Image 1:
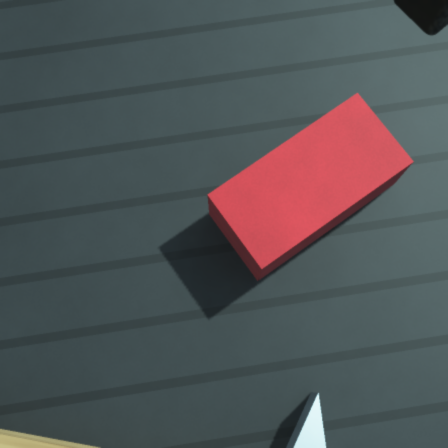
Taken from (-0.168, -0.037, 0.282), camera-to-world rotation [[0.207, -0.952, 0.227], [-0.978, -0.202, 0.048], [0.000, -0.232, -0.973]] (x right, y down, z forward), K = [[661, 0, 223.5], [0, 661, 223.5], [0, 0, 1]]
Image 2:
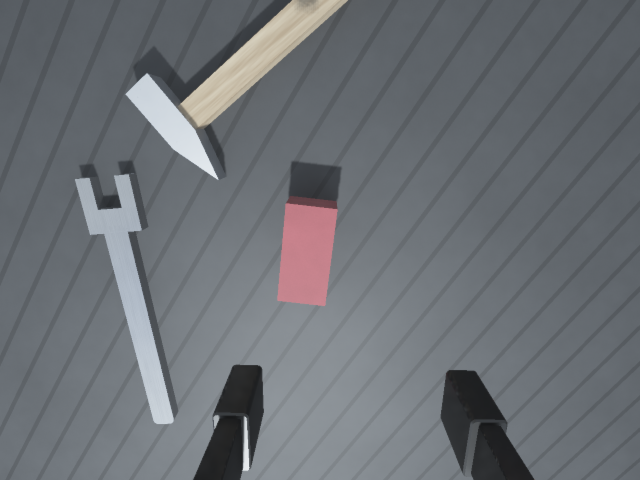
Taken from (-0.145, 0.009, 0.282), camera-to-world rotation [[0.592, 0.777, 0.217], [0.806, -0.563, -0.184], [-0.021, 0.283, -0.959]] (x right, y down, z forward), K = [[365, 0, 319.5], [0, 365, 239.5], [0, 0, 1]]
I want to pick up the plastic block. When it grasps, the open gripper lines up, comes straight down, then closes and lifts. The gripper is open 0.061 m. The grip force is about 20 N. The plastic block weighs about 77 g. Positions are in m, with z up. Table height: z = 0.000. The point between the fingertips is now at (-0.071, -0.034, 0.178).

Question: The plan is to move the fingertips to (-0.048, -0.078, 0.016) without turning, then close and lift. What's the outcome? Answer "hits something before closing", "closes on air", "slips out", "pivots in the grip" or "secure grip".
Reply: secure grip

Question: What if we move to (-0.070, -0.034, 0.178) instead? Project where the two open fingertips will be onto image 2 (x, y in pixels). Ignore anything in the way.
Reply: (264, 391) and (443, 396)

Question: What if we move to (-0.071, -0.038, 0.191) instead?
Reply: (245, 426) and (443, 431)
